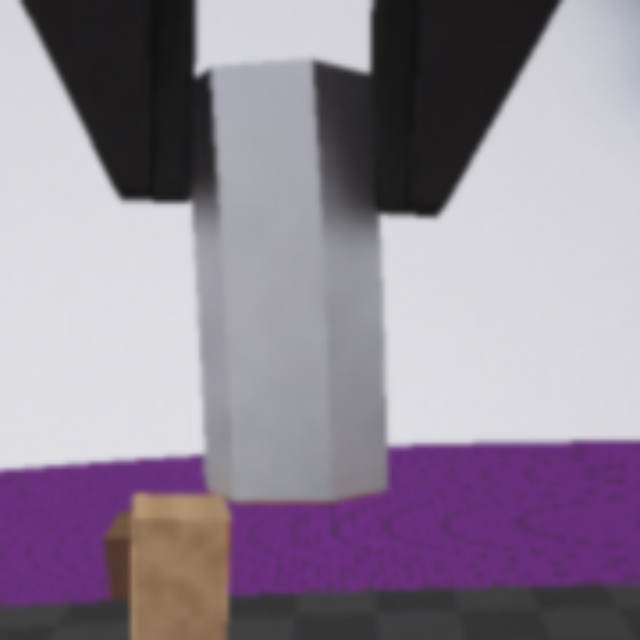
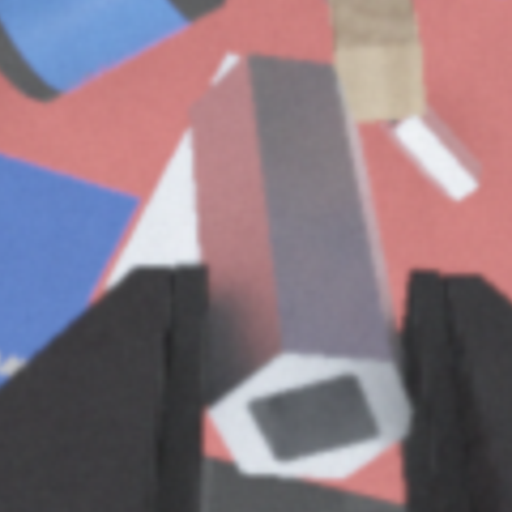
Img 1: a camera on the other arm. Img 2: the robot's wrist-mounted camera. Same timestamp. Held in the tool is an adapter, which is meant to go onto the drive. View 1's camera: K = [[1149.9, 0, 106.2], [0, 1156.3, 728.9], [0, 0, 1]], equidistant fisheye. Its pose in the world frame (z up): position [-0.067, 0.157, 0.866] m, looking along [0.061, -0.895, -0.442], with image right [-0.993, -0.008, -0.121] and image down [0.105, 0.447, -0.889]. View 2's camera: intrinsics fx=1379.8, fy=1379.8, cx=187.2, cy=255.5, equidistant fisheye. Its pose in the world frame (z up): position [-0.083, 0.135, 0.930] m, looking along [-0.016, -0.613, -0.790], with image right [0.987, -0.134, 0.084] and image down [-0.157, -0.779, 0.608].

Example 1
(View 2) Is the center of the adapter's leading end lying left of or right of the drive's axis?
Left
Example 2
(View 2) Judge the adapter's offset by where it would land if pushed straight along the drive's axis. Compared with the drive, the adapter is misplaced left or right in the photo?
Left
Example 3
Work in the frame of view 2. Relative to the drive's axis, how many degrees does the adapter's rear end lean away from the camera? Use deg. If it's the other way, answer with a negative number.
6
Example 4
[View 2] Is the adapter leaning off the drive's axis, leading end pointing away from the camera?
No
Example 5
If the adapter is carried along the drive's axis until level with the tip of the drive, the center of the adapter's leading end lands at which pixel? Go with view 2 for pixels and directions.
(273, 108)
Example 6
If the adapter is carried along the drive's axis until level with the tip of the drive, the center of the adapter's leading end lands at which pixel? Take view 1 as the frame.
(295, 504)
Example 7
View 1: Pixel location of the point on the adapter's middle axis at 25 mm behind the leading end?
(279, 127)
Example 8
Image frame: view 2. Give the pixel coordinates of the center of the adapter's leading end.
(273, 115)
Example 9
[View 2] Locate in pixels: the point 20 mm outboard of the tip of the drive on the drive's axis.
(402, 256)
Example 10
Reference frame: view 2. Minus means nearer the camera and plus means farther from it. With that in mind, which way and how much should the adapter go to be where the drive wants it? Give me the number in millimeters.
-2 mm
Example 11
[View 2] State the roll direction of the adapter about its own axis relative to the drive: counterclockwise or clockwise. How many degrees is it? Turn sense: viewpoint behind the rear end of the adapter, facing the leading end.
Counterclockwise, 12°
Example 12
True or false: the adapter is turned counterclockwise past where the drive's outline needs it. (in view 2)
True
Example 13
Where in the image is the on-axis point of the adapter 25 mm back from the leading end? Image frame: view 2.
(309, 375)
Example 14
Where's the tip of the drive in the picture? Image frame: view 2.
(380, 83)
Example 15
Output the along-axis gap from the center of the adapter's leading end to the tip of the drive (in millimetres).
1 mm
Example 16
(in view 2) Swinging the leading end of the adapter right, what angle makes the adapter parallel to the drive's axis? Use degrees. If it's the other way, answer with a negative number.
4
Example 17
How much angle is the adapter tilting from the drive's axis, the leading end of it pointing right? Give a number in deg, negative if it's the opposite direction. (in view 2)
-4
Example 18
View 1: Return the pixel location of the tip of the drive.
(181, 506)
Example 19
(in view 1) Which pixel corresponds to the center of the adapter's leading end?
(295, 492)
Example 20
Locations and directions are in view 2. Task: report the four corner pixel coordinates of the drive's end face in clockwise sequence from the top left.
(333, 50), (421, 43), (424, 116), (339, 123)
